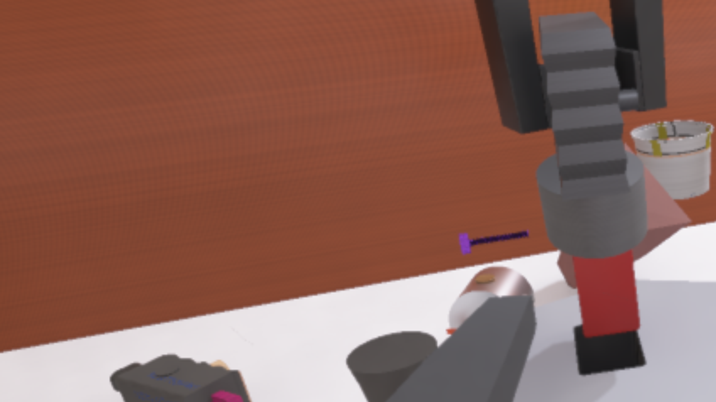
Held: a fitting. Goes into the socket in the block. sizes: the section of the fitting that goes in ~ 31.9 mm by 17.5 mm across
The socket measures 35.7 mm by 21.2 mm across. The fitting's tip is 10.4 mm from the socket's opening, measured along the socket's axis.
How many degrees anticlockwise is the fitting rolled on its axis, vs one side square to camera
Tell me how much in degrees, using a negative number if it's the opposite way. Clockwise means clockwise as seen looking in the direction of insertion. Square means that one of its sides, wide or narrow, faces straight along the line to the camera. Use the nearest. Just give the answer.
2
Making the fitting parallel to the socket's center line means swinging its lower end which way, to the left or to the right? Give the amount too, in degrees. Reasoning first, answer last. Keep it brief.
Lower end at [608, 312]
50 mm back along its center line: [588, 161]
If it were straight, that would be at [588, 161]
The difference has a component of 0.0 px to the left
At about 3.4 px/mm, that's 0.0 / 3.4 = 0.0 mm
Its rear end leans asin(0.0 / 50) = 0° that way
=> 0°
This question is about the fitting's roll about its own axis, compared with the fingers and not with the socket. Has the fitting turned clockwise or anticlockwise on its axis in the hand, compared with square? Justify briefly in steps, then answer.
Across its lower end, its midline runs from [582, 316] to [633, 309]
Square in the fingers, that would run from [584, 320] to [630, 305]
So it's rolled about 21° clockwise
=> clockwise
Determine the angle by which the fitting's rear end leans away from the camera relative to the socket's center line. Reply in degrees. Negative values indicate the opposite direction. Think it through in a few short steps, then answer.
If it were straight, the fitting would be seen about 65° from end-on
It's seen about 65° from end-on
Its rear end leans 65 - 65 = 0°
=> 0
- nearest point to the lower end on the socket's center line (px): [604, 316]
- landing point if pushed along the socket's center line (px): [611, 341]
